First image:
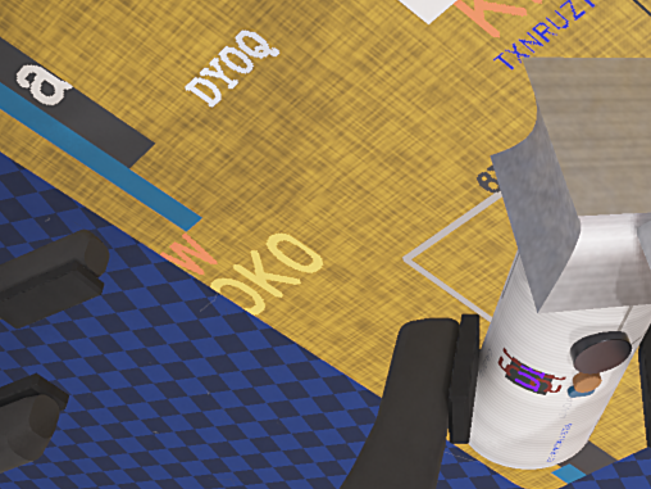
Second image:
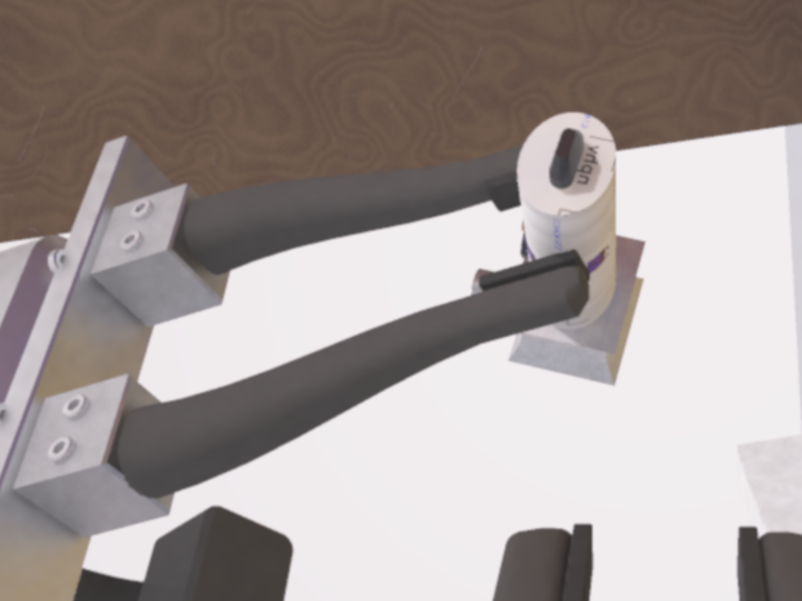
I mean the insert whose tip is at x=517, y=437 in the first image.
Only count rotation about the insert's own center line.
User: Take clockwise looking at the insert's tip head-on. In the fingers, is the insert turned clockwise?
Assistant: yes
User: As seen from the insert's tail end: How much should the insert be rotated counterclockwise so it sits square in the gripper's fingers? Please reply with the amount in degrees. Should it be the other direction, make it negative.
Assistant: -17
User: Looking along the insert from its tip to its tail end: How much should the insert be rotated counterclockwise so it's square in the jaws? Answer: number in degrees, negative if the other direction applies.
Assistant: 17
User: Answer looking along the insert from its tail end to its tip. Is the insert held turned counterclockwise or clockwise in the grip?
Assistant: counterclockwise
